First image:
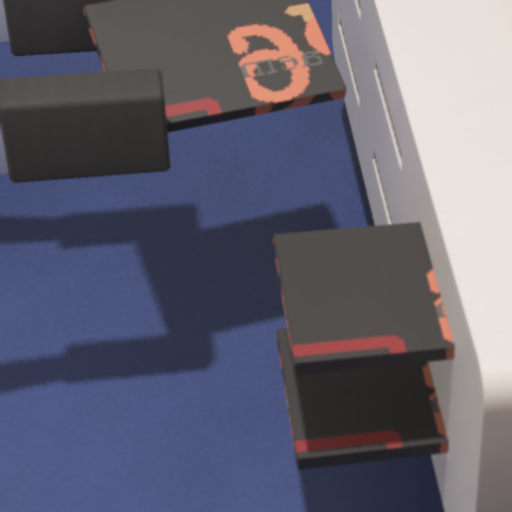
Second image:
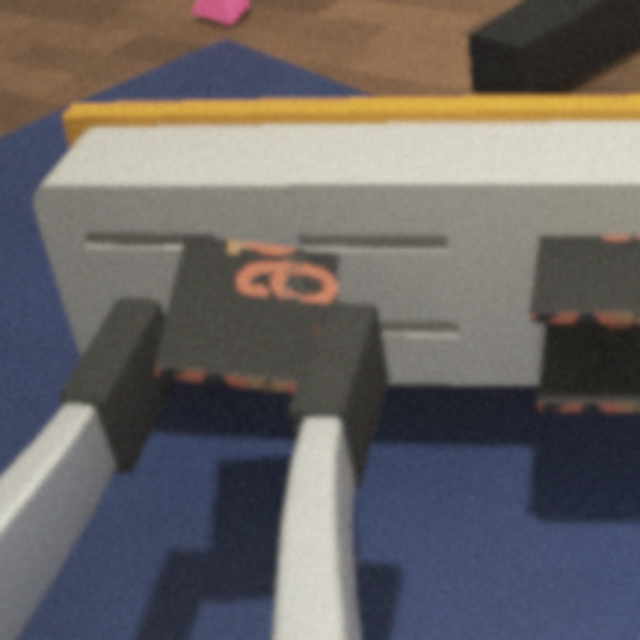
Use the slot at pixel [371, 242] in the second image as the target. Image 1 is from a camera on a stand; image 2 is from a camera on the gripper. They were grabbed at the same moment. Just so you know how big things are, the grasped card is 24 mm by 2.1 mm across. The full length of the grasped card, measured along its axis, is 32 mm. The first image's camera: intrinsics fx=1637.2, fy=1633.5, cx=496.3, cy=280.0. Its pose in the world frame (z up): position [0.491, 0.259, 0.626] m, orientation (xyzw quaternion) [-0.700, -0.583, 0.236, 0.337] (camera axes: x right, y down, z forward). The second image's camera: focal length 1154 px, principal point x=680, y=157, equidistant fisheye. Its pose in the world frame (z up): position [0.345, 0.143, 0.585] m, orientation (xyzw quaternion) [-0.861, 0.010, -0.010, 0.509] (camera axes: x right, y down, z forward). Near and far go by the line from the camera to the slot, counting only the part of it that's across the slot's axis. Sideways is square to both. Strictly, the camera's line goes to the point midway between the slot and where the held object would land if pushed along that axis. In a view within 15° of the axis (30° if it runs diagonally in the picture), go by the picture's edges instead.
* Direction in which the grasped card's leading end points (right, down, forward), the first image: [0.91, -0.22, 0.34]
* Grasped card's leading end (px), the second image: x=261, y=249
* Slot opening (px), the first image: x=387, y=110
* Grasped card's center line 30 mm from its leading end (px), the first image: x=119, y=69
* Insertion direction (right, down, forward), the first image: [0.98, -0.09, 0.20]
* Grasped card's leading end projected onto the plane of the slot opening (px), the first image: x=370, y=29
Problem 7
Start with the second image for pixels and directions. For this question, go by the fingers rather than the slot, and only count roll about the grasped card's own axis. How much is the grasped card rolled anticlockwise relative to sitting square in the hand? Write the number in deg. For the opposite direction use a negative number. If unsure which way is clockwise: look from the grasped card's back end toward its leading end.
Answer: -15
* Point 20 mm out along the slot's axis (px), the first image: x=247, y=120
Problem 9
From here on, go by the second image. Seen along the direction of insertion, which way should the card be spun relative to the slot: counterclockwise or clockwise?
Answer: It should be spun counterclockwise.
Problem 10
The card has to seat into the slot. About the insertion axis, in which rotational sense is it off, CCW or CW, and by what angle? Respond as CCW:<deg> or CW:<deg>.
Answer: CW:15
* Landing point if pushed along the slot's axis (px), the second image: x=274, y=222
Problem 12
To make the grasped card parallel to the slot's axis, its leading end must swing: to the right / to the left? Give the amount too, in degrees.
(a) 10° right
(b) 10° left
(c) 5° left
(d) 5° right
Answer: a
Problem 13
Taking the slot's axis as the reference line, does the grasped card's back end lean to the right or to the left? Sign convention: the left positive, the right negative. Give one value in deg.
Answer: -10
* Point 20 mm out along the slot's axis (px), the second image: x=344, y=319
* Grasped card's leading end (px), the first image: x=319, y=33
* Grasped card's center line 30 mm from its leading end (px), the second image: x=245, y=372
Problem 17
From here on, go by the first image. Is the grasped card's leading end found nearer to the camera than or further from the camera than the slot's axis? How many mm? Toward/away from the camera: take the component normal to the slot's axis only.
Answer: Further, 11 mm
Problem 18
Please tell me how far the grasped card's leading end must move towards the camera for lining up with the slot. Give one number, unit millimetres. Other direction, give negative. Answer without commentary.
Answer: 11
